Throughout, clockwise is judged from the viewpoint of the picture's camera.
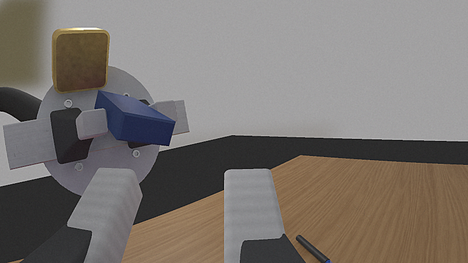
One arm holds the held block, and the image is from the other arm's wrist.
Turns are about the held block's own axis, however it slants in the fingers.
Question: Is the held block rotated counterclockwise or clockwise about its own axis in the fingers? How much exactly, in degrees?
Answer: Clockwise, 16°
